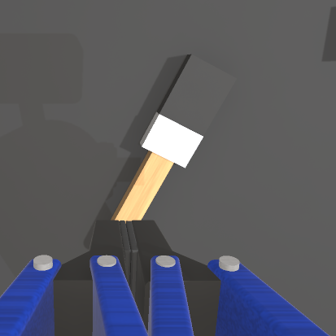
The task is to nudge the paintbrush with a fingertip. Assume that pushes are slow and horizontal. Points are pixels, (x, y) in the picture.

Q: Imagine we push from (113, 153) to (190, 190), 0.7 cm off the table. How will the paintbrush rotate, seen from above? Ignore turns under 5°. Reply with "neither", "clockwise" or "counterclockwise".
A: counterclockwise
